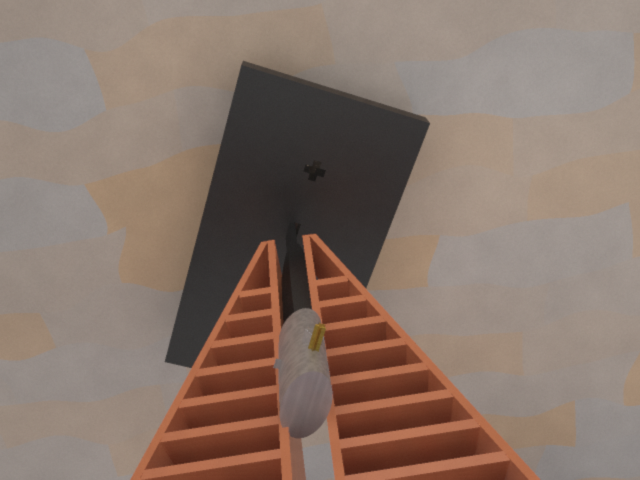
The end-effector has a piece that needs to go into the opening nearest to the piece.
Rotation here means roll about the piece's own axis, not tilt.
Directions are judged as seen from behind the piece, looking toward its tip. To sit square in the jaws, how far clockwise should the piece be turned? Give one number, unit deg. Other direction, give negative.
-23

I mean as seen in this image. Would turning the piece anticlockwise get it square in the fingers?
Yes
